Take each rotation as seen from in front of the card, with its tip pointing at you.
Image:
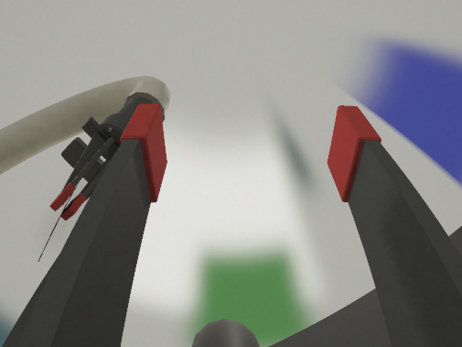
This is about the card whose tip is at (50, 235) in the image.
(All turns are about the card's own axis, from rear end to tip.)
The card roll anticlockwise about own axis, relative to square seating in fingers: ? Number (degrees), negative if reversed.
13
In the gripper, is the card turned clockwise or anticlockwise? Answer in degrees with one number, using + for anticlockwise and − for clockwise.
13
